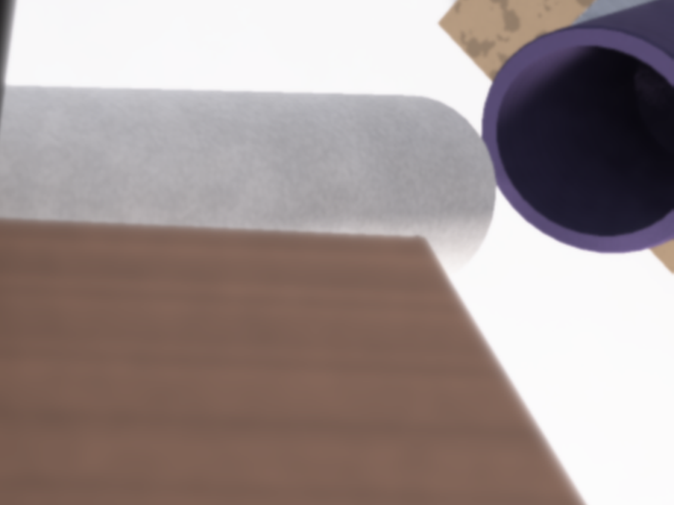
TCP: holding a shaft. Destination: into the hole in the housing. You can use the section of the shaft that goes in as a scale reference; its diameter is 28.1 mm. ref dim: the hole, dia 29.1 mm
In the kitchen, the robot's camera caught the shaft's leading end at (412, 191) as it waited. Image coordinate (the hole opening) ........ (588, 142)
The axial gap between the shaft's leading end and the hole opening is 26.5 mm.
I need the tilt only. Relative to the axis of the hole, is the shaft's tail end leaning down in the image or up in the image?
up

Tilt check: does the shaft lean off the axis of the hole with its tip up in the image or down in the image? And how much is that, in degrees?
down, 12 degrees

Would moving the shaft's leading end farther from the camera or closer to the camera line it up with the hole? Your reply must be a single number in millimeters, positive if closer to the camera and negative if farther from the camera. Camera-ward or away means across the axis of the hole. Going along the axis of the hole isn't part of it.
9.2

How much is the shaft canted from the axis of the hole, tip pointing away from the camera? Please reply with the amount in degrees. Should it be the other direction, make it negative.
6

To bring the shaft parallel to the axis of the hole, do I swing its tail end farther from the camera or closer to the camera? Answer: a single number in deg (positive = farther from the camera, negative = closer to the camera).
6
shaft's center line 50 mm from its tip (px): (147, 201)
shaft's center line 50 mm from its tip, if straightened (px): (146, 289)
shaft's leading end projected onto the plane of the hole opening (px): (528, 148)
